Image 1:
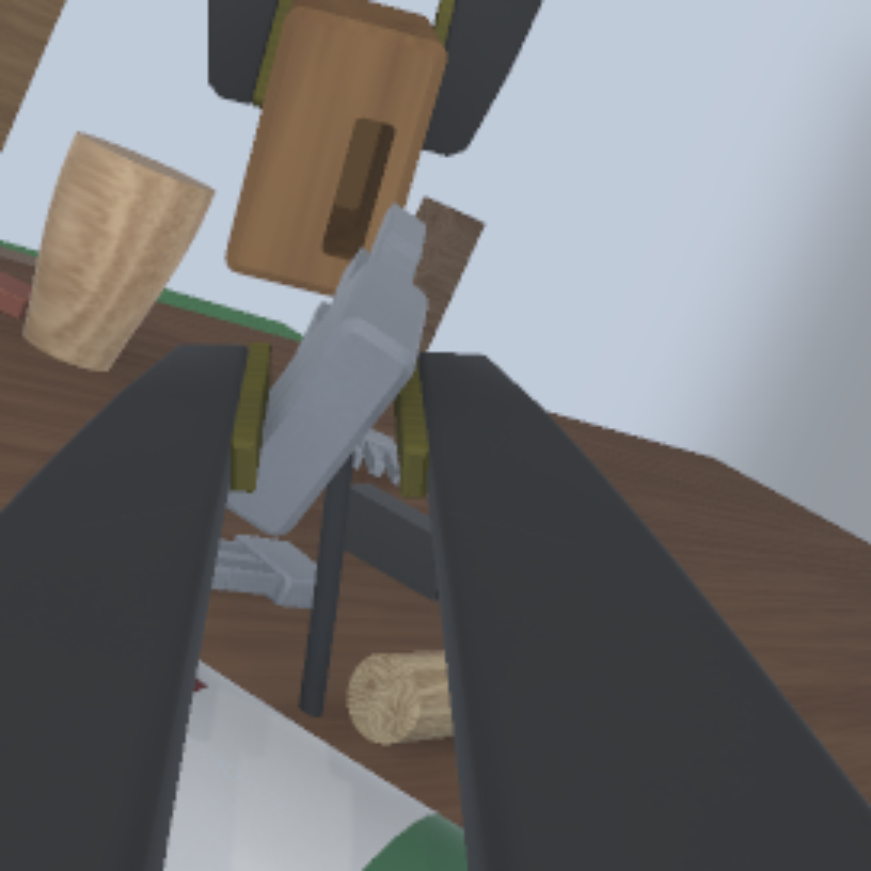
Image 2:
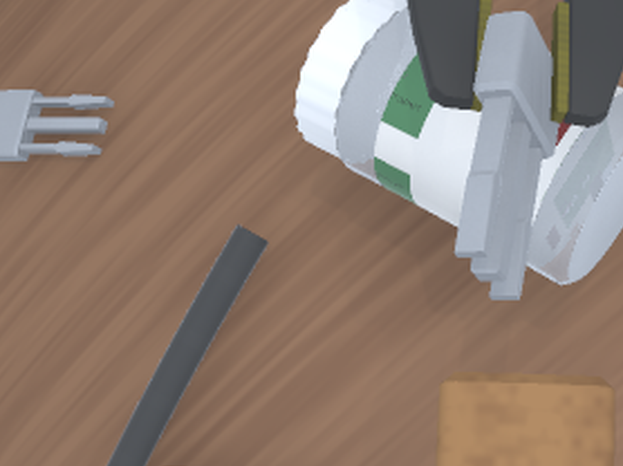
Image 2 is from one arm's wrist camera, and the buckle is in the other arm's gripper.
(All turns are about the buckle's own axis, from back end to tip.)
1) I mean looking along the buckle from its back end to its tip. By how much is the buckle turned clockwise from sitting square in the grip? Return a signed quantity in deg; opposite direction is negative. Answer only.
32
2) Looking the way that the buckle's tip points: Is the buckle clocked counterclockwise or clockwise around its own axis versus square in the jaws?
Clockwise
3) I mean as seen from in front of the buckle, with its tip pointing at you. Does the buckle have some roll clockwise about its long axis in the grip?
No
